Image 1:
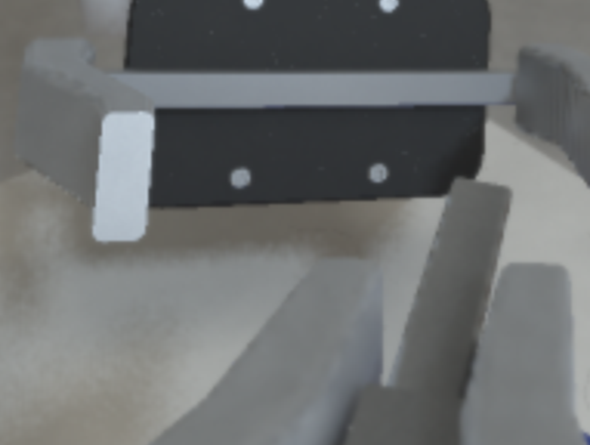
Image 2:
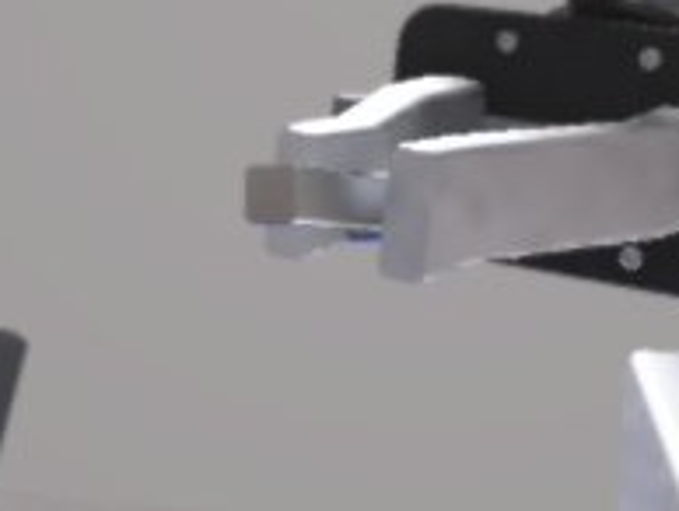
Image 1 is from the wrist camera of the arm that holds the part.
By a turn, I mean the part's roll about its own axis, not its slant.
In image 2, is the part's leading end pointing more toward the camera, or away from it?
Toward

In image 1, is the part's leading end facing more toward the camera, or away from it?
Away
